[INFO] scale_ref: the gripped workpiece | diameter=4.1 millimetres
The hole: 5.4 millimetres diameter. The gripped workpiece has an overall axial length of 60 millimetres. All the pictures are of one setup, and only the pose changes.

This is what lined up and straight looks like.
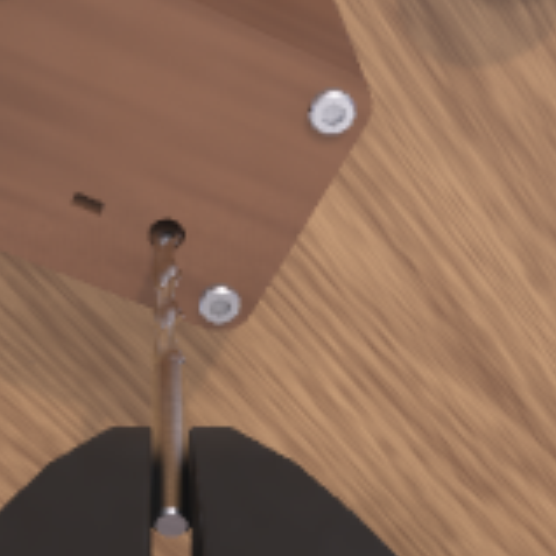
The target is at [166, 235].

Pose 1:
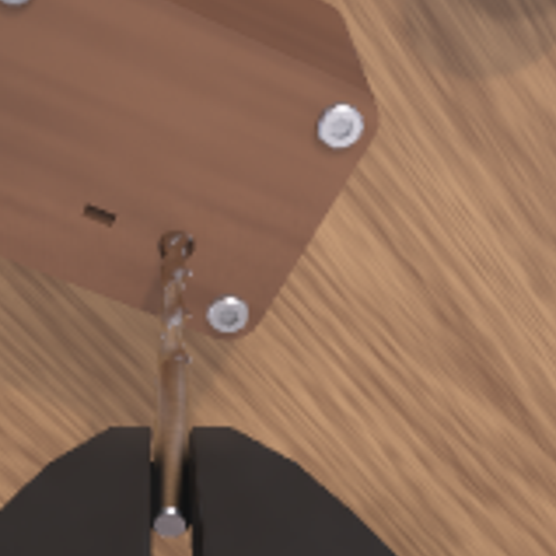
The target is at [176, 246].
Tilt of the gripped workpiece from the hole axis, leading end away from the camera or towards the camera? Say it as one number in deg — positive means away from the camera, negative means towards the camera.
0
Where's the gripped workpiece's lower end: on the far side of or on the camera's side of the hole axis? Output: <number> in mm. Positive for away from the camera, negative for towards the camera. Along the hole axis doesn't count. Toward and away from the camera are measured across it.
-2.5
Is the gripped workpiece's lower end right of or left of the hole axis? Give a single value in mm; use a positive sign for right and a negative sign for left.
0.1
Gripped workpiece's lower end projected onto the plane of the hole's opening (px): [176, 231]
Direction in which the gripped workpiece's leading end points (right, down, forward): [0.03, -0.60, 0.80]

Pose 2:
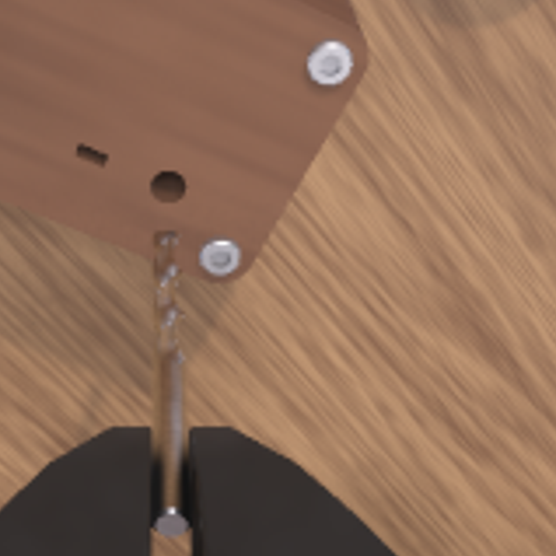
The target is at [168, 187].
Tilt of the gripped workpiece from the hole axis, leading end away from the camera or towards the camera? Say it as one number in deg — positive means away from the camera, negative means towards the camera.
0
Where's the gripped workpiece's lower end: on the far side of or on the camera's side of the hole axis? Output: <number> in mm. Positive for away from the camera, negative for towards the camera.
3.9
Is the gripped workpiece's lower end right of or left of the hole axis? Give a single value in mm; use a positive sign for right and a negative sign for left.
-0.4
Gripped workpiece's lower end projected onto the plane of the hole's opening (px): [166, 210]
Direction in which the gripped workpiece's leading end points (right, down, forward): [0.00, -0.60, 0.80]

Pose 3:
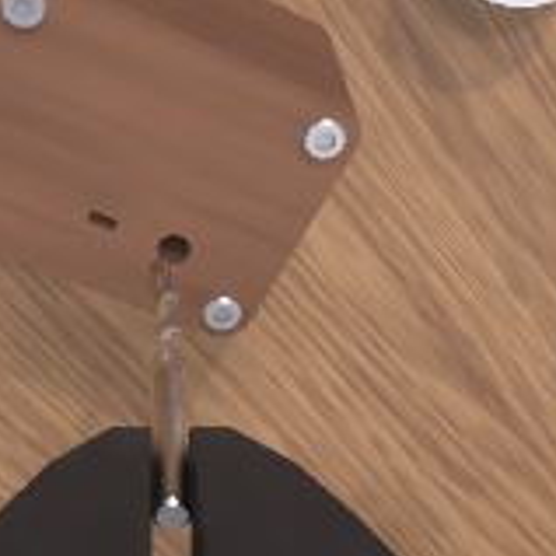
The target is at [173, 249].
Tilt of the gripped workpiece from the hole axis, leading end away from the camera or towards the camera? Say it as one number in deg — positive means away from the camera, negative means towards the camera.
5
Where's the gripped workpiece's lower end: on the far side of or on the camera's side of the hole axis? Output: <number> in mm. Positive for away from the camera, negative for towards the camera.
-5.0
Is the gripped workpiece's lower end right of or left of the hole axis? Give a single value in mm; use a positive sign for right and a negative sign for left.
-1.6
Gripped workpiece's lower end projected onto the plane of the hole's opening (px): [163, 222]
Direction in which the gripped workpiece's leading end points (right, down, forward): [-0.01, -0.52, 0.86]

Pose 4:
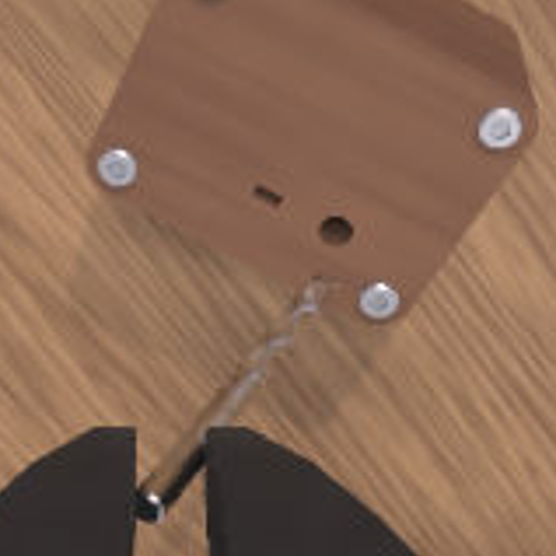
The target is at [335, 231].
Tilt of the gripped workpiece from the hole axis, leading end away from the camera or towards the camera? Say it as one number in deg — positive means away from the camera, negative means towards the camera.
3
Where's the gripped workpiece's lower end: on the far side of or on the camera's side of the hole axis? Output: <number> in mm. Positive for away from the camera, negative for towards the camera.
-2.3
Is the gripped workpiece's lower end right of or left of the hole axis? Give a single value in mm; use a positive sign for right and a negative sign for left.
-0.9
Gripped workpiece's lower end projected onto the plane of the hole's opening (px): [331, 218]
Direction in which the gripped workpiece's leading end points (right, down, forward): [0.42, -0.46, 0.78]

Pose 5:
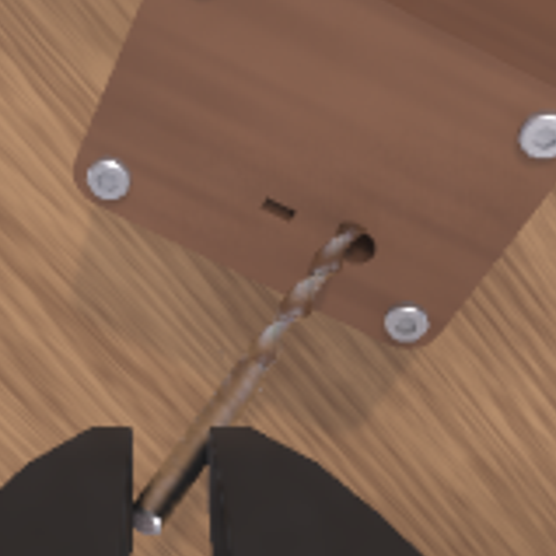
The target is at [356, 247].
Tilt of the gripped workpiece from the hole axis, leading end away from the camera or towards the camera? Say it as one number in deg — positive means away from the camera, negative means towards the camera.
-4
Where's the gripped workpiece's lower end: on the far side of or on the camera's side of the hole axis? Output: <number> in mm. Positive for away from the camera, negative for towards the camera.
-3.6
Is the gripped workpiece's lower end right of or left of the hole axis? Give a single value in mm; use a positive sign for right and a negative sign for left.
-0.9
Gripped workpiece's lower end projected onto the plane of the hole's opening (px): [353, 225]
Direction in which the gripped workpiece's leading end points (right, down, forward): [0.48, -0.60, 0.64]

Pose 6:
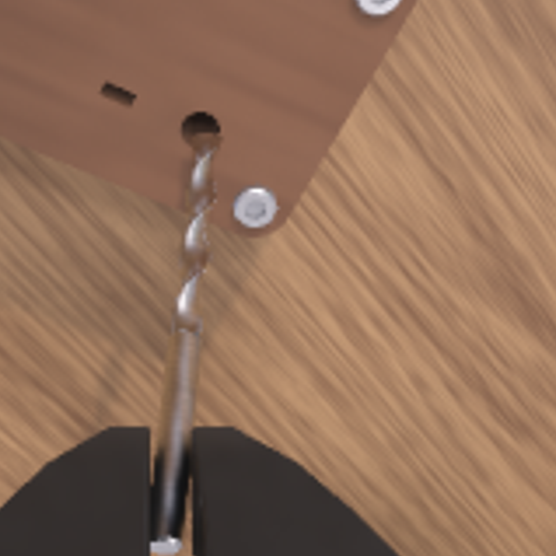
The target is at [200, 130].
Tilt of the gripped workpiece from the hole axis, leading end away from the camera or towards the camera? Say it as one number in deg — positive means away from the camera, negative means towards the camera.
-20
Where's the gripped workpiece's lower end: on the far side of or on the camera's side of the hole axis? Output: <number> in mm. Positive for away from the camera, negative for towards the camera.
-0.6
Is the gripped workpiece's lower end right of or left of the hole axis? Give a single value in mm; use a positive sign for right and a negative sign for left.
0.9
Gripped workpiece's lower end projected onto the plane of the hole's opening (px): [206, 125]
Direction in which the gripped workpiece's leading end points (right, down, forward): [0.10, -0.83, 0.54]

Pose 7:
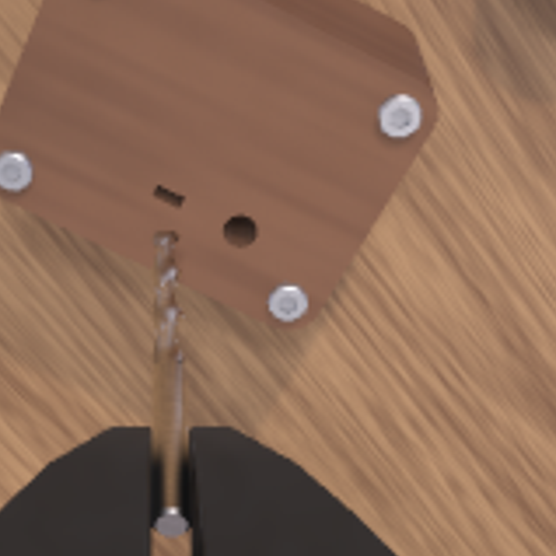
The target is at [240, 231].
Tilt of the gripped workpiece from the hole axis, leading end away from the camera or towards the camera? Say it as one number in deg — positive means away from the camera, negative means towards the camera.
-5
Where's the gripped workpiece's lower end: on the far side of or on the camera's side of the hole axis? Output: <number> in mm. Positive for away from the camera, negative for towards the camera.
-2.3
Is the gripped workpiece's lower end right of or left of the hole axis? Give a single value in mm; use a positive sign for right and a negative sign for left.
-10.8
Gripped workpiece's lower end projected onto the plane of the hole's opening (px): [174, 205]
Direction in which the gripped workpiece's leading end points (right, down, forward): [0.00, -0.60, 0.80]
